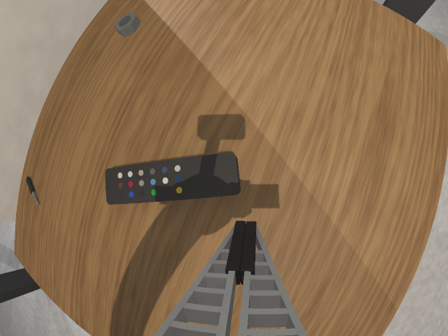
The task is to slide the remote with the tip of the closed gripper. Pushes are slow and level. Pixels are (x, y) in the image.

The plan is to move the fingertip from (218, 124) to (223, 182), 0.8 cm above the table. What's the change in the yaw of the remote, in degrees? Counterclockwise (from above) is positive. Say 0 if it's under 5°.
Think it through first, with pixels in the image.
In the image, it goes mostly down.
The center of mass is at (165, 181).
The push's line passes right of the center of mass.
Pushing down, right of the center of mass, turns it clockwise.
Answer: -21
